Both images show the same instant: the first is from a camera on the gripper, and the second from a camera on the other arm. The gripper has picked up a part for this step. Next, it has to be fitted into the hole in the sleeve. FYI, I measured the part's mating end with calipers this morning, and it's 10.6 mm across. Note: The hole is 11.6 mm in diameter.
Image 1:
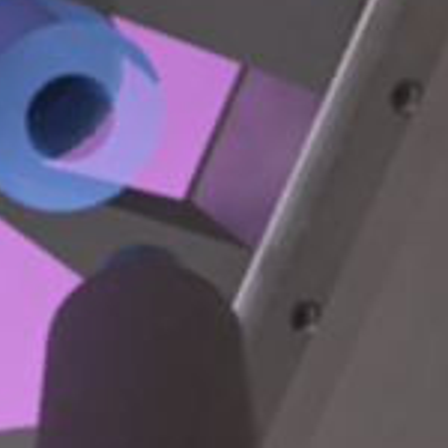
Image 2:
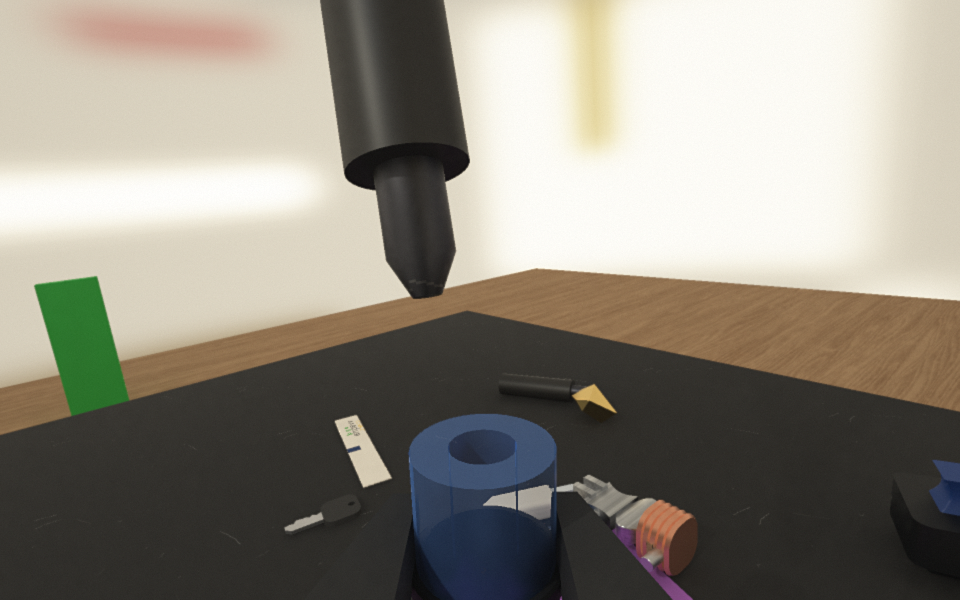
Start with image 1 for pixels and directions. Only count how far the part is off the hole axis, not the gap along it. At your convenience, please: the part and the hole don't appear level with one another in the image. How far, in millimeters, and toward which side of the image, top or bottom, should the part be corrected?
Toward the top, 8.3 mm
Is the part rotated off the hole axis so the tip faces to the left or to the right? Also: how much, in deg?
right, 18 degrees
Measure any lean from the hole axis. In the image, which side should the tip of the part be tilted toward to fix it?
Left
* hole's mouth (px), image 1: (70, 118)
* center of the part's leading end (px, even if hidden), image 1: (142, 265)
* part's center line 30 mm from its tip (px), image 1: (147, 408)
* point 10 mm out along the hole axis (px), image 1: (93, 144)
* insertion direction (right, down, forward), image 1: [-0.31, -0.29, 0.91]
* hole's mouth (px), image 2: (482, 445)
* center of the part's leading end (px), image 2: (427, 296)
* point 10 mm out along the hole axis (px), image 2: (480, 390)
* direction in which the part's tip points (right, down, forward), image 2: [0.16, 0.98, -0.08]
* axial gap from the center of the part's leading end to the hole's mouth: 26.7 mm
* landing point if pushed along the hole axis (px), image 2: (436, 459)
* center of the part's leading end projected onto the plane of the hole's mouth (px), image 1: (74, 180)
